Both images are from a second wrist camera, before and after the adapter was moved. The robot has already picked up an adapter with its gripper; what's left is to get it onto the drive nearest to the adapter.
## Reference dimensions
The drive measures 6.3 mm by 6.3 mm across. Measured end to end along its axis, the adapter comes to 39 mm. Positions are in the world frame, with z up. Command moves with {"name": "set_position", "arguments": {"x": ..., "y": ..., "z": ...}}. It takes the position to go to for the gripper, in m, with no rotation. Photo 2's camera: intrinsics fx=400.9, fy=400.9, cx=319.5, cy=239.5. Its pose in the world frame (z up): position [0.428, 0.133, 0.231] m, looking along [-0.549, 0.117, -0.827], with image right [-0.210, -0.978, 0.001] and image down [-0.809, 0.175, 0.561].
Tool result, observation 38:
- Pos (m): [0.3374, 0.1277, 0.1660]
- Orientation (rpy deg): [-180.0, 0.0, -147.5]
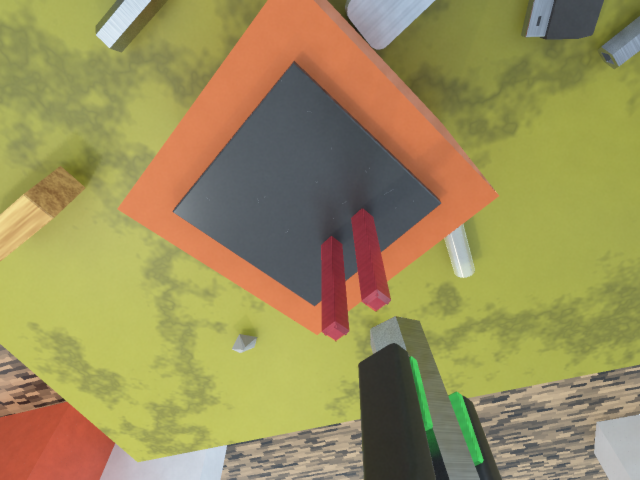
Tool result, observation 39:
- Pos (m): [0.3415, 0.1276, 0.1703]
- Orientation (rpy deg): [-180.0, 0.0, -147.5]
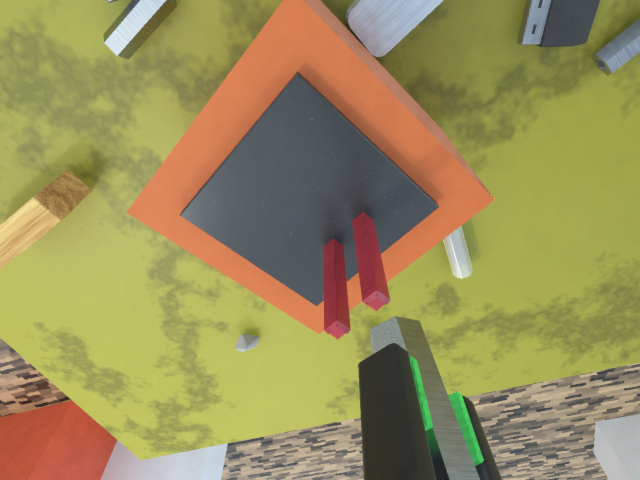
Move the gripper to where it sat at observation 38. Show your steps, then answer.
Now at [0.3415, 0.1276, 0.1703]
Move by [-0.0041, 0.0001, -0.0043]
x: 0.3415 - 0.0041 = 0.3374
y: 0.1276 + 0.0001 = 0.1277
z: 0.1703 - 0.0043 = 0.1660
=> {"name": "set_position", "arguments": {"x": 0.3374, "y": 0.1277, "z": 0.1660}}
